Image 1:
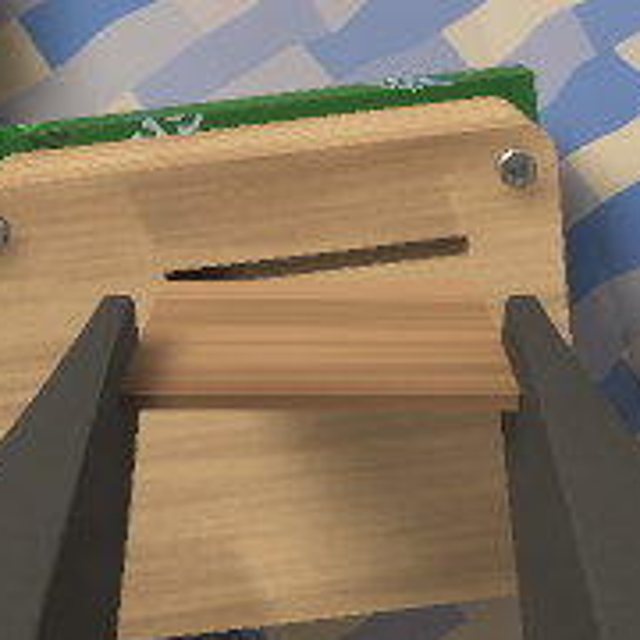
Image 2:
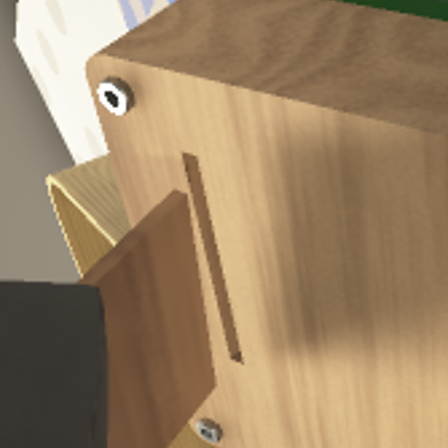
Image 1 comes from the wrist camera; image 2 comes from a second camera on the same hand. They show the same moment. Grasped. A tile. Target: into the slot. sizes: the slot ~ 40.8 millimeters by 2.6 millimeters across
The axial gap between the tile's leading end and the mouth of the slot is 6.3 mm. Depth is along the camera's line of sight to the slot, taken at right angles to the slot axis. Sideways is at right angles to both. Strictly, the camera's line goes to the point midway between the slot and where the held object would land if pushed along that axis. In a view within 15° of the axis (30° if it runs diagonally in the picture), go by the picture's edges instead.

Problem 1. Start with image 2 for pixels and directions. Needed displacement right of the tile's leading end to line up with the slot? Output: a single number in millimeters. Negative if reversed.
-1.2
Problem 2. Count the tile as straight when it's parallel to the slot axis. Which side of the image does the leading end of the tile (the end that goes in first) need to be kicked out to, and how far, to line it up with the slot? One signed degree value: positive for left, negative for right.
-1.9°
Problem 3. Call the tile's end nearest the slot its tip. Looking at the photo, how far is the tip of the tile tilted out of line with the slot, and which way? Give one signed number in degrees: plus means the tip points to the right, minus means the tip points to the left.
-1.9°
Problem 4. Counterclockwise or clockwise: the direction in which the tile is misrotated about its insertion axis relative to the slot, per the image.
clockwise
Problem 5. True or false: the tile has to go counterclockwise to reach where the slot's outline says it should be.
True.
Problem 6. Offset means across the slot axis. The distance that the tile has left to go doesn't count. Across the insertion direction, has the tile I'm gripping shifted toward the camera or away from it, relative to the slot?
It has shifted toward the camera.
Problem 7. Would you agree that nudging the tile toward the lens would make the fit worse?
Yes
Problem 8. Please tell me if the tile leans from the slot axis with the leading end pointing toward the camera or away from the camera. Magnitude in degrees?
Toward, 0.7 degrees
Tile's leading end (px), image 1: (319, 288)
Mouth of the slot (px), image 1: (316, 263)
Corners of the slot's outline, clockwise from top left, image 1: (163, 272), (467, 235), (469, 254), (166, 290)
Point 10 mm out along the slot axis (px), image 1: (319, 285)
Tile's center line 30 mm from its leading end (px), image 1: (319, 378)
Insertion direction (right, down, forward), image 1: [-0.03, -0.24, 0.97]
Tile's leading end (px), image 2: (198, 296)
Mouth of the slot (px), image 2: (215, 267)
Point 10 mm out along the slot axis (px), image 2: (173, 310)
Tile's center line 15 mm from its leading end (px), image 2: (132, 370)
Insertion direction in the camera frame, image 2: [0.45, -0.58, 0.68]
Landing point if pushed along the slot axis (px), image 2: (224, 270)
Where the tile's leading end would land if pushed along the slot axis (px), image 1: (318, 274)
